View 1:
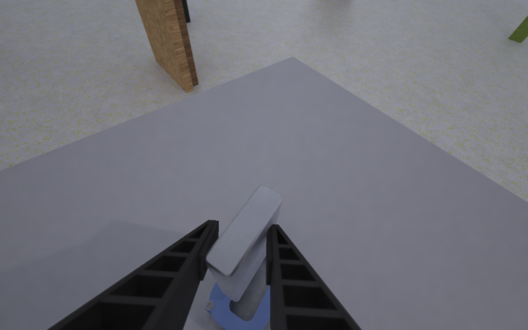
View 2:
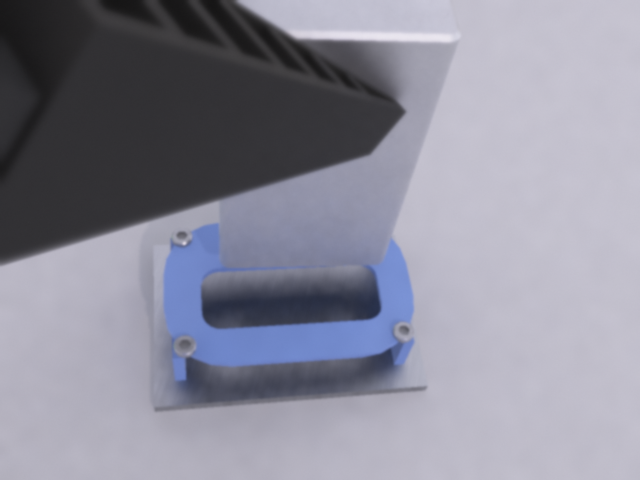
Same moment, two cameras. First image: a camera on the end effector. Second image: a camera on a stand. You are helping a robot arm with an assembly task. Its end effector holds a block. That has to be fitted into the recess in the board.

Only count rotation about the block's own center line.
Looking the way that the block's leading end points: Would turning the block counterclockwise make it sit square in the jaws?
yes

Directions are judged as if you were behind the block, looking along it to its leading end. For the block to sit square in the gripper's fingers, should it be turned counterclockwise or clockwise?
counterclockwise

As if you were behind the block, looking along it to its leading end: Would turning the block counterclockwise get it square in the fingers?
yes

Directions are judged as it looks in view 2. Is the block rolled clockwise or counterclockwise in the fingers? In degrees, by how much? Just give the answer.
clockwise, 29°
